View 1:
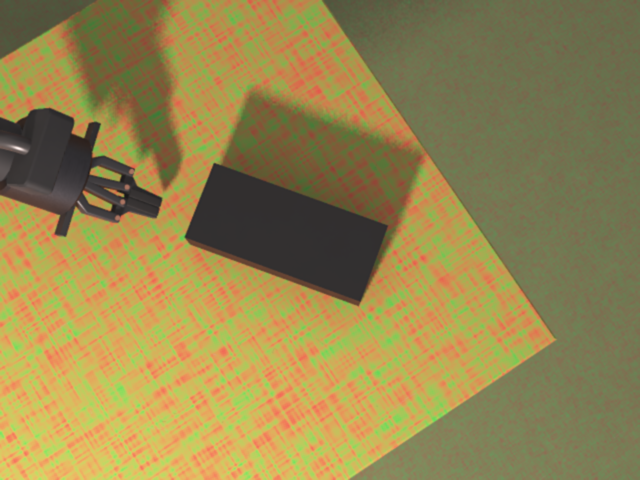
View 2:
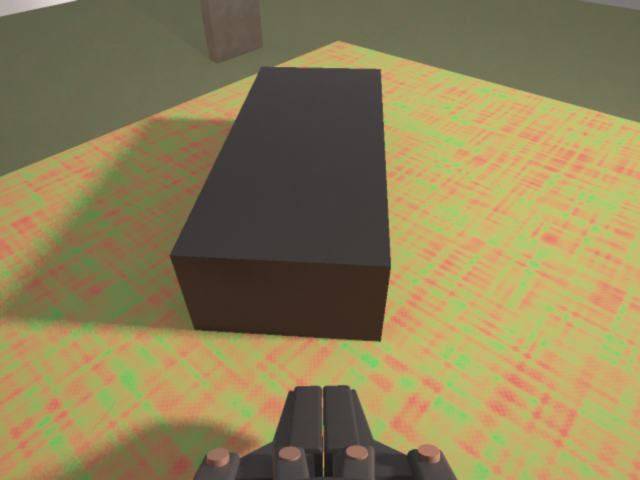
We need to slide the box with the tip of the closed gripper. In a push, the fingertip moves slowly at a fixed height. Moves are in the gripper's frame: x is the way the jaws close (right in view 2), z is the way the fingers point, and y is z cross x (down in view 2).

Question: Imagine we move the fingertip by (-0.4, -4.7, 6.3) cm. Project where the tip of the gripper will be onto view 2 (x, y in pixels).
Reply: (309, 233)

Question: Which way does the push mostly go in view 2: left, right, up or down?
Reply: up

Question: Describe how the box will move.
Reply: It slides along with almost no turn.

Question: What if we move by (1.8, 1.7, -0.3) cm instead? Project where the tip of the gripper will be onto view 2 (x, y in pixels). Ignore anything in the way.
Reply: (385, 464)
